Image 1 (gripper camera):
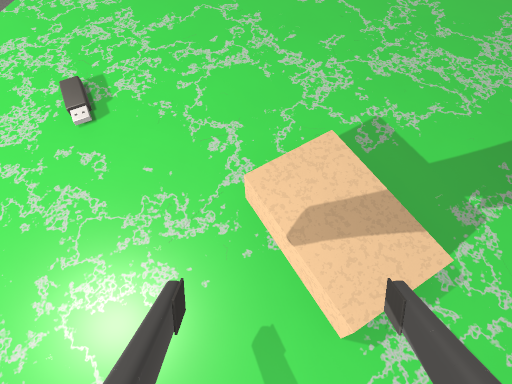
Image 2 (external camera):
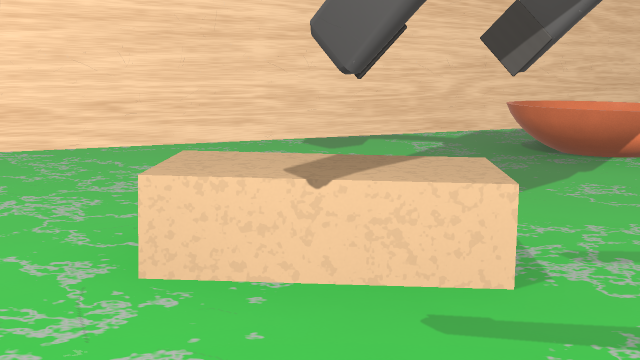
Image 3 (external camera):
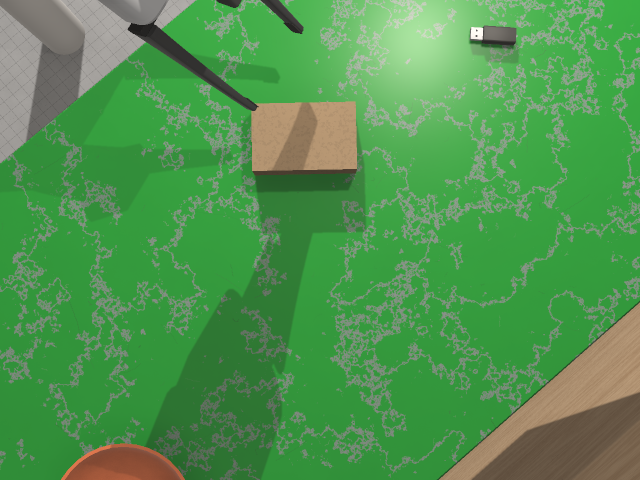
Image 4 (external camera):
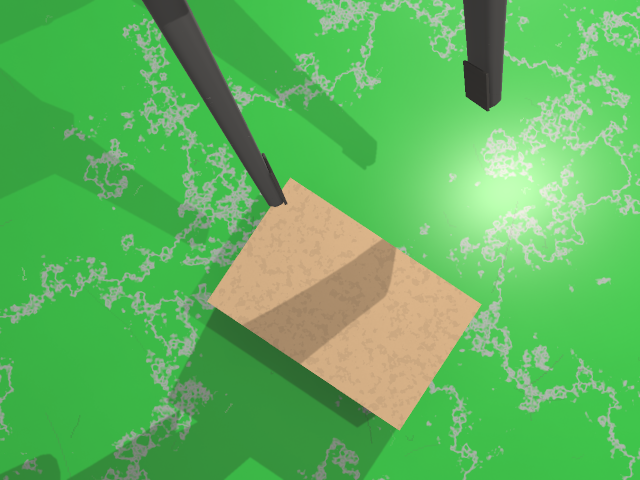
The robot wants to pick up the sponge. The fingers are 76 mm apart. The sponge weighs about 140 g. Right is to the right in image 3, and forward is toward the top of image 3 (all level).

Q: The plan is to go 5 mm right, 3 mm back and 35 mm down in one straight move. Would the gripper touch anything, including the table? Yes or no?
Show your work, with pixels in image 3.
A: Path of the gripper's tip: (276, 69) to (283, 83)
Height above the table: 60 mm to 25 mm
After 28 mm, a finger hits the sponge at (256, 114).
Answer: Yes
